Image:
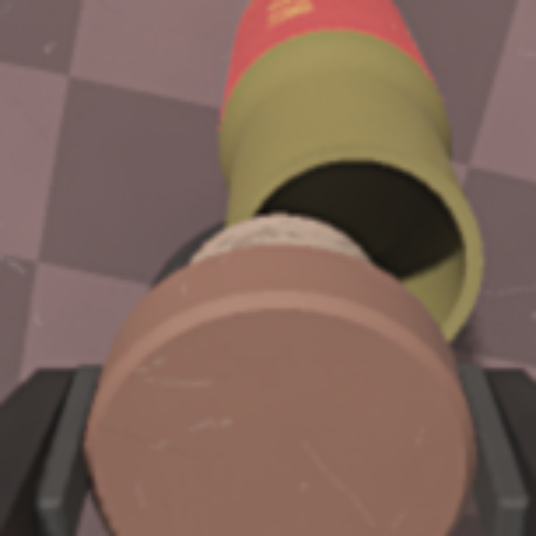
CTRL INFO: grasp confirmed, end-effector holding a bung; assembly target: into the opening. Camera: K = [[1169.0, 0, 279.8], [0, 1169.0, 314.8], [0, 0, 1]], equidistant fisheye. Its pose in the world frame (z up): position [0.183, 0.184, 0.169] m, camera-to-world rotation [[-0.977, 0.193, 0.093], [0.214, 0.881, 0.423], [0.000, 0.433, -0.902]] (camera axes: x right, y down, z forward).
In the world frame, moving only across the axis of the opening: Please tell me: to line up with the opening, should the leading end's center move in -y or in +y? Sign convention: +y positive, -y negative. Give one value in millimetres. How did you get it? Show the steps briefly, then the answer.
Move right ≈ 8.0 mm, along [-0.99, 0.14, 0.00]
Move away from the camera ≈ -4.0 mm, along [0.14, 0.99, 0.00]
y: 8.0 × 0.14 + -4.0 × 0.99 = -2.8 mm
Final answer: -2.8

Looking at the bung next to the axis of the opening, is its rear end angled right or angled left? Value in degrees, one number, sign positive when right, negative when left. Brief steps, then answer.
Leading end at (280, 313)
30 mm back along its center line: (280, 469)
If it were straight, that would be at (280, 469)
The difference has a component of 0.0 px right
At about 12.0 px/mm, that's 0.0 / 12.0 = 0.0 mm
Its rear end leans asin(0.0 / 30) = 0° that way
Final answer: 0

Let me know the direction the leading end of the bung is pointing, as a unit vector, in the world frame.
[0.00, 0.00, -1.00]

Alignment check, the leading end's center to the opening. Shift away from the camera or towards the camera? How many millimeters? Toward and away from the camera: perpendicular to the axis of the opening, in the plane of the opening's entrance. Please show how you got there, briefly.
Leading end at (280, 313), opening at (353, 268)
Gap along the axis ≈ 1.5 mm
Pushed straight in, it lands at (280, 307)
Its miss has a component of 34.7 px away from the camera
Scale that way ≈ 8.58 px/mm
Offset = 34.7 / 8.58 = 4.0 mm
Final answer: 4.0 mm towards

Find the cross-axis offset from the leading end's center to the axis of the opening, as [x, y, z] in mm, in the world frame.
[-8.5, -2.9, 0.0]

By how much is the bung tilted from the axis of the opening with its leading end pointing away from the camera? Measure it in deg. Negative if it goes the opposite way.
0

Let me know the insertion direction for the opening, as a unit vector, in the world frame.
[0.00, 0.00, -1.00]

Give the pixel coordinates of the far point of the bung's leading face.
(287, 403)

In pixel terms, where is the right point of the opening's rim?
(466, 260)

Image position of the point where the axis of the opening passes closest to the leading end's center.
(353, 273)
